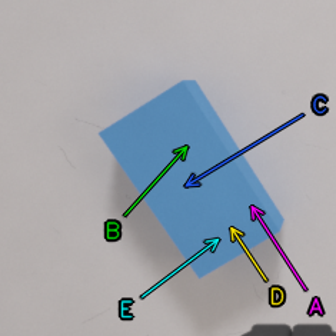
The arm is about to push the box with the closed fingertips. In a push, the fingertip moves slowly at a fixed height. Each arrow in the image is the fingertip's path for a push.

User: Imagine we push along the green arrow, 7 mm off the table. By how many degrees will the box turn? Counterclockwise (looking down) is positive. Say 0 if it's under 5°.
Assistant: -34
